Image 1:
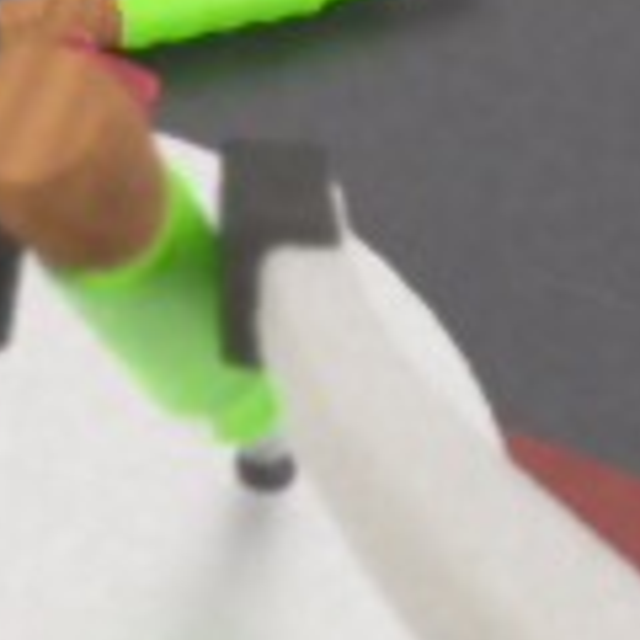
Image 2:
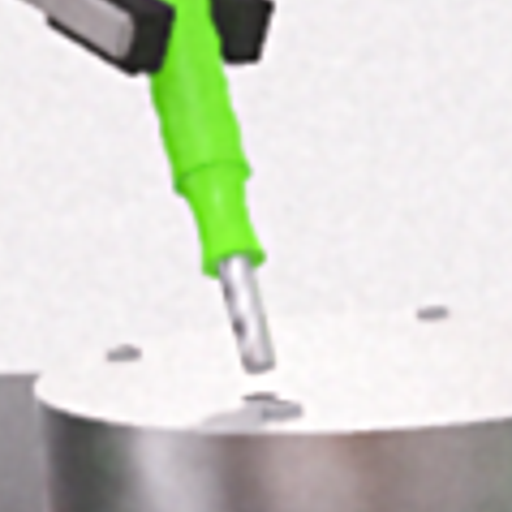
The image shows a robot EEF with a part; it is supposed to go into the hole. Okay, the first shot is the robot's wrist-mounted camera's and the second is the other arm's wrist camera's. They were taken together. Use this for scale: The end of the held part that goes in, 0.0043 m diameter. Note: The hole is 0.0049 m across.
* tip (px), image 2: (261, 369)
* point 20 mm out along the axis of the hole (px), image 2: (249, 223)
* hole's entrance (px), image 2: (260, 395)
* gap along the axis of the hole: 3.2 mm
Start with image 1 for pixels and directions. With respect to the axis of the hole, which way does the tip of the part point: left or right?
right
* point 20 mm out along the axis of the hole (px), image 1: (285, 269)
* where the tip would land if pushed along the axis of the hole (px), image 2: (262, 395)
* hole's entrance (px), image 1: (265, 466)
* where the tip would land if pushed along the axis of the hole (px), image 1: (263, 464)
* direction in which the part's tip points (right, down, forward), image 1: [0.26, 0.47, 0.84]
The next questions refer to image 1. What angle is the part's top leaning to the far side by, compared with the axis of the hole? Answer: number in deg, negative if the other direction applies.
-29
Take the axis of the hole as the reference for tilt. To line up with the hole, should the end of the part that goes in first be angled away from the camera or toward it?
toward
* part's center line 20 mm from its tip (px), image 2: (221, 214)
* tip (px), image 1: (266, 434)
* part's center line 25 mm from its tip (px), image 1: (195, 338)
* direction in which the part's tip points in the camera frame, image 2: [0.25, 0.94, -0.24]
